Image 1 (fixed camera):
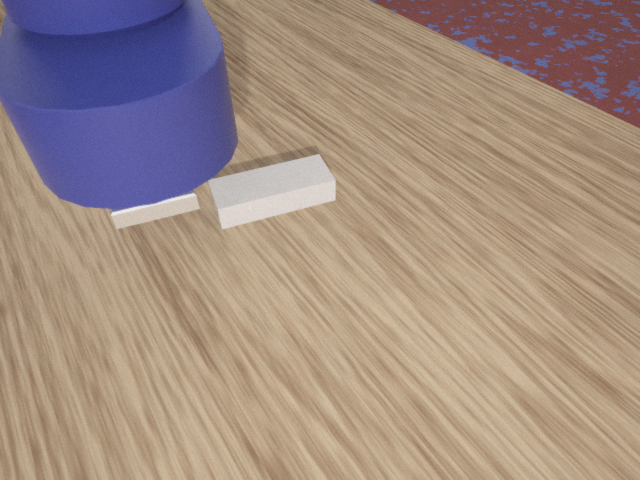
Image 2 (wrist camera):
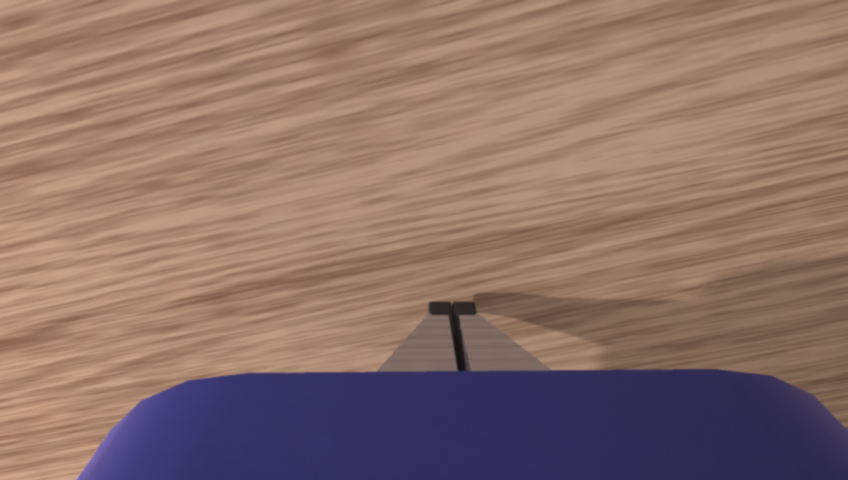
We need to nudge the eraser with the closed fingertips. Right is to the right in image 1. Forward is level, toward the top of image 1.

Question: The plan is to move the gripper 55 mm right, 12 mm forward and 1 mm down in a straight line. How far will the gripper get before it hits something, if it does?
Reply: About 16 mm
